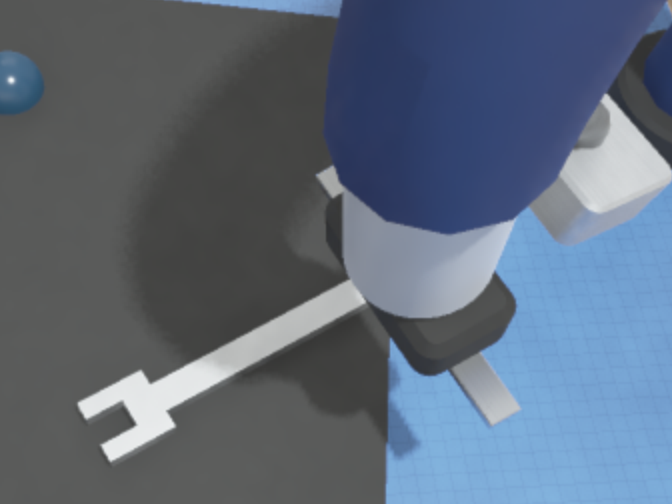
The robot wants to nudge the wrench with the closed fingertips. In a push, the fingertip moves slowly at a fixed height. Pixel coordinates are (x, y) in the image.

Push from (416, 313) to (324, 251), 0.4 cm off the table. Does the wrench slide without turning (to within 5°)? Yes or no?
No

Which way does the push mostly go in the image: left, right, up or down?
left
